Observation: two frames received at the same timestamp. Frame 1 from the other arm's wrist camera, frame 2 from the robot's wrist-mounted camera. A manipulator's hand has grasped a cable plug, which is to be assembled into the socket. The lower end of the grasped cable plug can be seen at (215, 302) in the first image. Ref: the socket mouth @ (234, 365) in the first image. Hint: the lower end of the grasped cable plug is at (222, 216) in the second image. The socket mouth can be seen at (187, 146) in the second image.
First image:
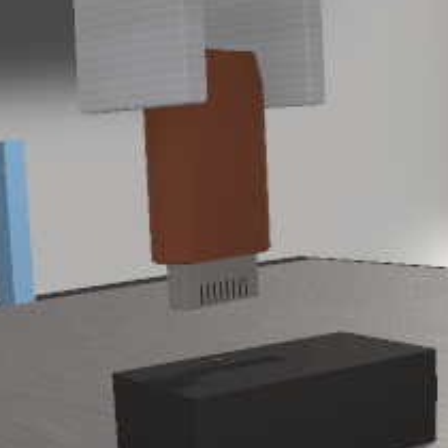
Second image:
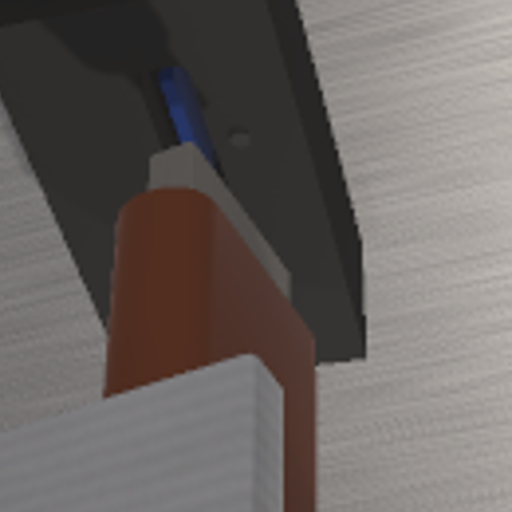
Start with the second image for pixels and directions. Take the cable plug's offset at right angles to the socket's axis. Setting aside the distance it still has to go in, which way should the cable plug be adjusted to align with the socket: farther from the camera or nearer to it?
Farther
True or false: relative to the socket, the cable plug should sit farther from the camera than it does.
True
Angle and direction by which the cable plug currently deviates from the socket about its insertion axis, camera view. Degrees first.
14° counterclockwise
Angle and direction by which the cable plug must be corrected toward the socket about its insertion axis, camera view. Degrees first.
14° clockwise
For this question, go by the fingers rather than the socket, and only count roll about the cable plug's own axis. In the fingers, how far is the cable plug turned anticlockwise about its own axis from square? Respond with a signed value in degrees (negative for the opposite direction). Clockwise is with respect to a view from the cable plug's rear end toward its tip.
0
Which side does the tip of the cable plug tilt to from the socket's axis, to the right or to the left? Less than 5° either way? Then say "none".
none
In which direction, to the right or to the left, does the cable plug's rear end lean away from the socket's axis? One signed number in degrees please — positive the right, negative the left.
0
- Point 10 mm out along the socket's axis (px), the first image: (231, 310)
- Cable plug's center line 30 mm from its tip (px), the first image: (207, 134)
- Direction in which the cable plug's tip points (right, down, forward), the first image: [0.05, 0.97, 0.22]
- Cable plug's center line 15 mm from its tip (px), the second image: (218, 339)
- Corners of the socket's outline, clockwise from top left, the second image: (134, 73), (186, 64), (237, 213), (188, 221)
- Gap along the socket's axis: 0.011 m
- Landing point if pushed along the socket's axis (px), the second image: (224, 134)
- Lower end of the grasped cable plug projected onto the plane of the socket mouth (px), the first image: (218, 363)
